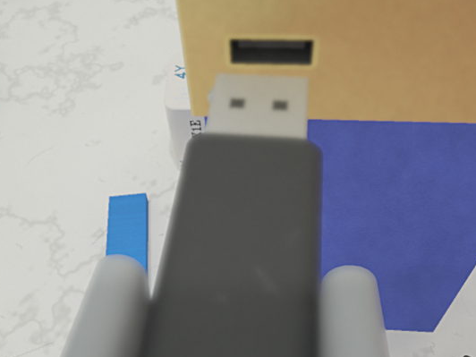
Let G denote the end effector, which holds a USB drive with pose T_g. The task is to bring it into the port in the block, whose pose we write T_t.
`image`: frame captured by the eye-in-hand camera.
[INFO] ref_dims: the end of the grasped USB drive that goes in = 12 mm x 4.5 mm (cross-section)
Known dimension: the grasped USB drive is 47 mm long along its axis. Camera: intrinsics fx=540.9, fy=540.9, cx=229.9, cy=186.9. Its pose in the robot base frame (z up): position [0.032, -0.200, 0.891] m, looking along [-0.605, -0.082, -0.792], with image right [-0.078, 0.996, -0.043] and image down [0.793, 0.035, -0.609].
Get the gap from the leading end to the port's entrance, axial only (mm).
9.8
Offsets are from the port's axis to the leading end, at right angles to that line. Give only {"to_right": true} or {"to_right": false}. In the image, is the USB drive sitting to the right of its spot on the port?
{"to_right": false}
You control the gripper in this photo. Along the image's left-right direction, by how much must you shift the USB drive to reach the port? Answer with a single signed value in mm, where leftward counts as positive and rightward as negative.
-0.9 mm
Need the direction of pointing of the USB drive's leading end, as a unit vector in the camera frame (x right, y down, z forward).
[0.12, -0.78, 0.61]
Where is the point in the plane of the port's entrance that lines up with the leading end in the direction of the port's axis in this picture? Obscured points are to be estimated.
[265, 41]
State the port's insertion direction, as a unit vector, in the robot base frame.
[-1.00, 0.00, 0.00]
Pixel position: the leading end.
[262, 87]
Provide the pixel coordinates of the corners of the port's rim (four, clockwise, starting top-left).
[228, 38], [314, 39], [312, 65], [230, 64]
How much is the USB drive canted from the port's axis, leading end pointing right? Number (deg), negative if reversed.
2.3
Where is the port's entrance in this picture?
[271, 52]
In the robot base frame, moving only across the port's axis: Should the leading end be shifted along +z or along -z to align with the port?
-z
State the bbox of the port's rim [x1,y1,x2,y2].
[228, 38, 314, 65]
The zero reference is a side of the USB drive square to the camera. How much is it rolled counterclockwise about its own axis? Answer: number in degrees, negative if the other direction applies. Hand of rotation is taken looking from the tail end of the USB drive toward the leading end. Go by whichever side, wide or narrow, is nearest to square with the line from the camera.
5.0
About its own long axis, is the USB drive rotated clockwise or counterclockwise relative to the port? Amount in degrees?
0.0 degrees
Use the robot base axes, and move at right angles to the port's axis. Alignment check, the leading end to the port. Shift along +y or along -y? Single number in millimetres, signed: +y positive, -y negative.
0.9
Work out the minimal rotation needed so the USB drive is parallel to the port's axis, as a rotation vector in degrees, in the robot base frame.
[0, 1, 2]
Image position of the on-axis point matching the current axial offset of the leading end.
[268, 98]
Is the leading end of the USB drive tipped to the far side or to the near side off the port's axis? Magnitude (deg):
0.9 degrees to the far side
